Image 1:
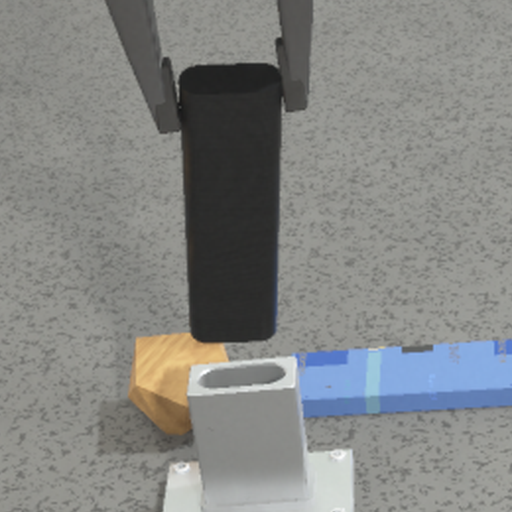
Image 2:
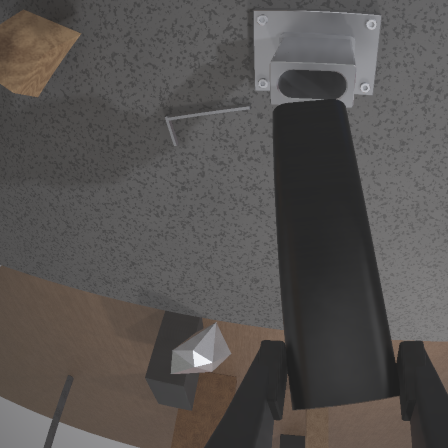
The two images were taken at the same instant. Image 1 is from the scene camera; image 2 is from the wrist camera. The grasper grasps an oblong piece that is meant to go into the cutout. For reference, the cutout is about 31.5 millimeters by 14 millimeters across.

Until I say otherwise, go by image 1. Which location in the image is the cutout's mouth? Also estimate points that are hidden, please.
(241, 375)
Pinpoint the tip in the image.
(233, 328)
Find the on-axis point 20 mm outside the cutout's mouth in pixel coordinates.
(234, 326)
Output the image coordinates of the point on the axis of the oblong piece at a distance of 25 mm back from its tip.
(232, 279)
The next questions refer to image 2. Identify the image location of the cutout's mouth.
(312, 85)
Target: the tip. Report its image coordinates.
(309, 112)
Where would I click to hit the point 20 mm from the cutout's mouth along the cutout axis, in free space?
(309, 102)
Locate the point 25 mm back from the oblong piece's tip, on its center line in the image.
(314, 159)
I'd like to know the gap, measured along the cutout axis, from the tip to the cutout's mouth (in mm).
21.4
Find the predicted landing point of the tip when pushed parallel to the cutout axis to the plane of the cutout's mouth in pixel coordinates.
(311, 93)
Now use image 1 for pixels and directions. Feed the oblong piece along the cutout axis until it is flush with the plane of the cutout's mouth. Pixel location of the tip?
(241, 380)
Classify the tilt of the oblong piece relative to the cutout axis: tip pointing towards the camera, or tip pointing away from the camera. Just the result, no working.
Away
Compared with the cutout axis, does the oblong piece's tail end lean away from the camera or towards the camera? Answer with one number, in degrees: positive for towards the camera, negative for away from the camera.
20.3
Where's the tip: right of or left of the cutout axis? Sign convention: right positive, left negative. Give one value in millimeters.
-0.5
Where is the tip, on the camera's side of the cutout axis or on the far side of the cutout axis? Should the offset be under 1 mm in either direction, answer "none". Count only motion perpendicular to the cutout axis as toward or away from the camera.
Camera's side
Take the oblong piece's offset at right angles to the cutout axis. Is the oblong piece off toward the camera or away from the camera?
toward the camera
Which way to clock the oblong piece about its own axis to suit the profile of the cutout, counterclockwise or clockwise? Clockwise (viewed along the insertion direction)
Clockwise
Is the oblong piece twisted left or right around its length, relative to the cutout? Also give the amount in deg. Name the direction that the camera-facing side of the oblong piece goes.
4.2 degrees right
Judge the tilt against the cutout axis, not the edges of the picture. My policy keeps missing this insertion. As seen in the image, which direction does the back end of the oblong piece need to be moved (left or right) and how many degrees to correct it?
Left, 5.3 degrees
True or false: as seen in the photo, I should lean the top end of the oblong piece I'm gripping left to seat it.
True
